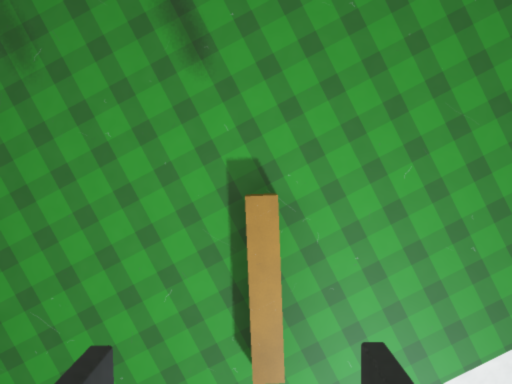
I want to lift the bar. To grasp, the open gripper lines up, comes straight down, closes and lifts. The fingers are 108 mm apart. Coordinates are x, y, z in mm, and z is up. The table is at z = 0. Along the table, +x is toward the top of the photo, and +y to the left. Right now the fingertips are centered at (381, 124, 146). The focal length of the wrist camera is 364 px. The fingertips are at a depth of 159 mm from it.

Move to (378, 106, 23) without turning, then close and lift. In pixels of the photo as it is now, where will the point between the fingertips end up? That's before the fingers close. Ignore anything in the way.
(269, 287)

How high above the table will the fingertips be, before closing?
23 mm

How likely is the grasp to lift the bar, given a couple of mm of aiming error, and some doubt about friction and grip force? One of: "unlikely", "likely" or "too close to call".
too close to call

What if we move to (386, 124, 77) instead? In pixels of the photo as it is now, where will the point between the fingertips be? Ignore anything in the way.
(243, 302)

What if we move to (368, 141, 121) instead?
(206, 368)

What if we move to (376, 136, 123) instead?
(215, 355)

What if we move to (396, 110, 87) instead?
(265, 293)

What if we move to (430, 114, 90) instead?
(257, 237)
